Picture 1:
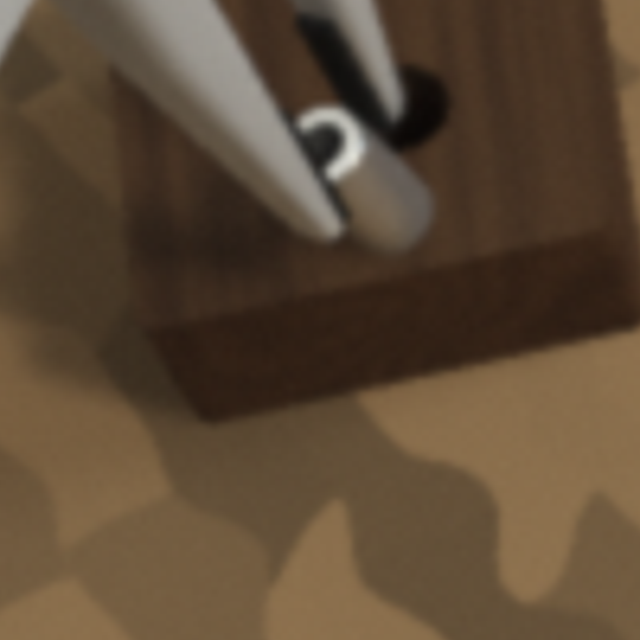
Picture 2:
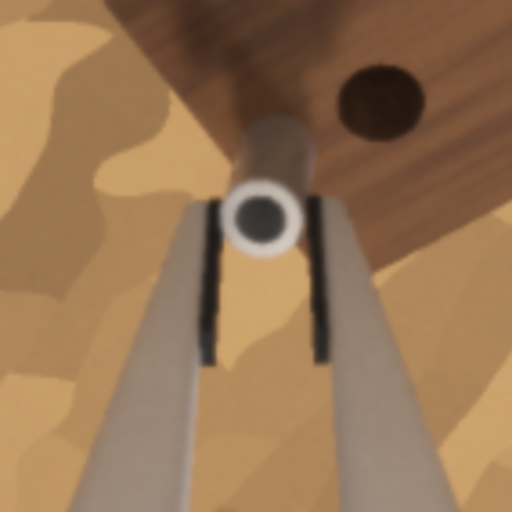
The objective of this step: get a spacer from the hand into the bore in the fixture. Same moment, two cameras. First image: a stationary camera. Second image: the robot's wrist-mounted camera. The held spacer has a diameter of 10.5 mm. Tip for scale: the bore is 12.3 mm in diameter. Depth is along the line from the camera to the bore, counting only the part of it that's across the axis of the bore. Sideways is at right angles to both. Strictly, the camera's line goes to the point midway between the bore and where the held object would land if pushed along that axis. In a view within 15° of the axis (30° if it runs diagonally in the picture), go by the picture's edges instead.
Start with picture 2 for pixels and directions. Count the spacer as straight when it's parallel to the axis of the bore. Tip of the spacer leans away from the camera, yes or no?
Yes
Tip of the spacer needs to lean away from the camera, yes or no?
No
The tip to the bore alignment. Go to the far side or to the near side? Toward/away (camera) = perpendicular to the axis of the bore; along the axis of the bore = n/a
Near side
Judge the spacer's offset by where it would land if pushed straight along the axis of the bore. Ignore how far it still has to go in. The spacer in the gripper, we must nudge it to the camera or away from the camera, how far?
To the camera, 5 mm.
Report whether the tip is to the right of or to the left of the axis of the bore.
Left
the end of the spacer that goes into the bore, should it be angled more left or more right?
left
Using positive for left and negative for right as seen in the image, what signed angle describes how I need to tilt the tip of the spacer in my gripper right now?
5°
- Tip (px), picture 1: [392, 215]
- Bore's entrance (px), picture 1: [401, 108]
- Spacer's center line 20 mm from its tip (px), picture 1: [326, 152]
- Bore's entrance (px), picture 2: [380, 103]
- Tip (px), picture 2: [278, 149]
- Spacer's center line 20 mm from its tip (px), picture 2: [262, 212]
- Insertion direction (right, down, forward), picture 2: [0.00, -0.42, 0.91]
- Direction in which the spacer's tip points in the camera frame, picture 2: [0.10, -0.26, 0.96]
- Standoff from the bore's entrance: 2 mm
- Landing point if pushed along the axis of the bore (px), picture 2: [277, 143]
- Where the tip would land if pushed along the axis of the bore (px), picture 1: [395, 221]
